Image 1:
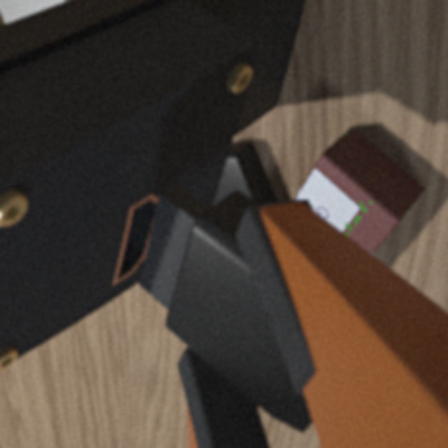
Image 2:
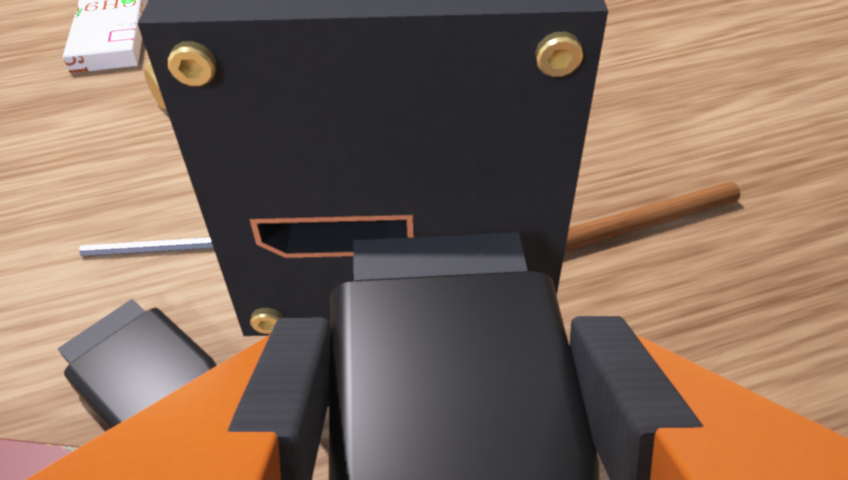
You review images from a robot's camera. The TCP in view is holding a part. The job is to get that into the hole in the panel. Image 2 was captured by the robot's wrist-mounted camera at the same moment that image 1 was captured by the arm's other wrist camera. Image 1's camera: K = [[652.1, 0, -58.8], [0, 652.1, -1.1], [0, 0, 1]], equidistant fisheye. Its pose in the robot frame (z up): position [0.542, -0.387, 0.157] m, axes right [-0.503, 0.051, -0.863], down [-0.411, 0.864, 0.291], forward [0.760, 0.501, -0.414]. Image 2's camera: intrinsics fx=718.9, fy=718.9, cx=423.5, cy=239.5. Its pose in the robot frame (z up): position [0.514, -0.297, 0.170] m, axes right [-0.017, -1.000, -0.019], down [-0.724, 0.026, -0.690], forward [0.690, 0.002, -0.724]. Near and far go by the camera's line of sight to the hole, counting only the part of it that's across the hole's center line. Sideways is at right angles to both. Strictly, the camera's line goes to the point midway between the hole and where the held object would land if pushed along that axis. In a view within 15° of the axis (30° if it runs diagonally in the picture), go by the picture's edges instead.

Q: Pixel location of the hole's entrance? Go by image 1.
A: (137, 238)

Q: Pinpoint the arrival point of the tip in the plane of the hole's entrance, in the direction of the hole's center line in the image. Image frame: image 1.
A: (125, 200)

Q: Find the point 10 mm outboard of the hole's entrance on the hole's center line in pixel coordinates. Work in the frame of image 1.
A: (171, 269)

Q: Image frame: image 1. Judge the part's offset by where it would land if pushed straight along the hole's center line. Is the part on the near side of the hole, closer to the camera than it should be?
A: Yes

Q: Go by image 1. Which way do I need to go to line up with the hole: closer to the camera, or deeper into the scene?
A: Deeper into the scene.

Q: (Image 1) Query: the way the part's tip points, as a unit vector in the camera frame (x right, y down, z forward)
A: [-0.52, -0.35, 0.78]

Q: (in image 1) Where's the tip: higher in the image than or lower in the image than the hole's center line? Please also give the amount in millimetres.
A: higher, 3.8 mm

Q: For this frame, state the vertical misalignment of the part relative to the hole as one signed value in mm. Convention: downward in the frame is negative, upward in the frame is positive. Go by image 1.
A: +3.8 mm

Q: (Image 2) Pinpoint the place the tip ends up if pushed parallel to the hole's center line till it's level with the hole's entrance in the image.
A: (433, 205)

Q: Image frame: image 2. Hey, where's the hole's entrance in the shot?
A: (334, 237)

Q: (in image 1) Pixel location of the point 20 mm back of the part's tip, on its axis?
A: (247, 299)

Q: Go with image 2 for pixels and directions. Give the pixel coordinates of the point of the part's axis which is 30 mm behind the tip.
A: (458, 443)

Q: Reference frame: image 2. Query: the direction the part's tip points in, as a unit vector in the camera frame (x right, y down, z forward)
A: [-0.08, -0.73, 0.68]

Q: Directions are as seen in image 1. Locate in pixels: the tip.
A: (161, 232)

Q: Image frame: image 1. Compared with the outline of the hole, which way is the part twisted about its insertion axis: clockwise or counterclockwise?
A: It's twisted clockwise.

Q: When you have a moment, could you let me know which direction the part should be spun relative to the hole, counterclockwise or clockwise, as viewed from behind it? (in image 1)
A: Counterclockwise

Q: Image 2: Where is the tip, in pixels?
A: (435, 251)

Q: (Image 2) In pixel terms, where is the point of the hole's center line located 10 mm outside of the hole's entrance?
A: (329, 284)

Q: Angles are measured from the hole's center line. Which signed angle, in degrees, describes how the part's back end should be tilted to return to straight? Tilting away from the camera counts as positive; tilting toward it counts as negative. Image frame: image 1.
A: +2.2°

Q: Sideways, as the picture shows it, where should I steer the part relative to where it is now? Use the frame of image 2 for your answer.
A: Further left

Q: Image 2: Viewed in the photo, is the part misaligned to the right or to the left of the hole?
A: Right
